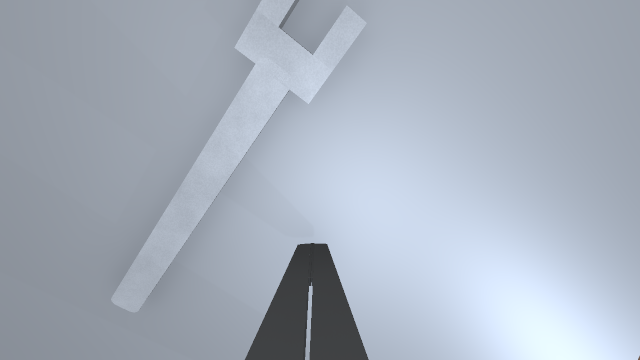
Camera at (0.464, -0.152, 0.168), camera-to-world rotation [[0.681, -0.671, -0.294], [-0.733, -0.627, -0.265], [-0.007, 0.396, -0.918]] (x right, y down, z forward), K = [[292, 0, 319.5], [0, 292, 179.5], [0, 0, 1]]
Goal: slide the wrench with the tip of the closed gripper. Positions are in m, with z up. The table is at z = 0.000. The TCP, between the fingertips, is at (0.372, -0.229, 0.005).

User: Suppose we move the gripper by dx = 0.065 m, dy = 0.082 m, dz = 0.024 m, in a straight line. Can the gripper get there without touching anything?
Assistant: Yes.

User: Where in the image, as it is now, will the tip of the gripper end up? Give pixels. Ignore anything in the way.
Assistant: (274, 90)

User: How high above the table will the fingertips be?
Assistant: 0.029 m
